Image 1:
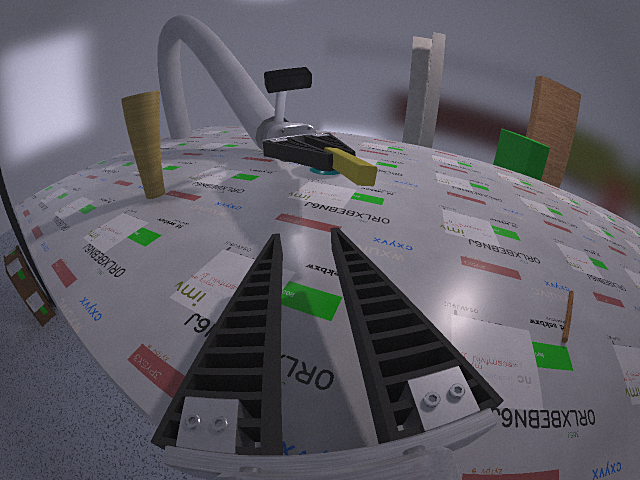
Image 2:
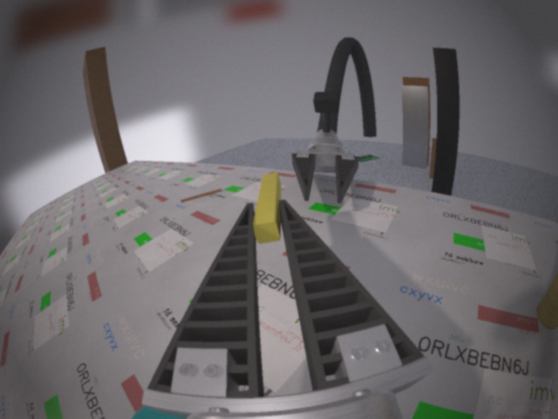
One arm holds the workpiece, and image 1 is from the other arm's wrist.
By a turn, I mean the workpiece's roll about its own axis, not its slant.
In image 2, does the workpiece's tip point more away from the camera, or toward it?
away
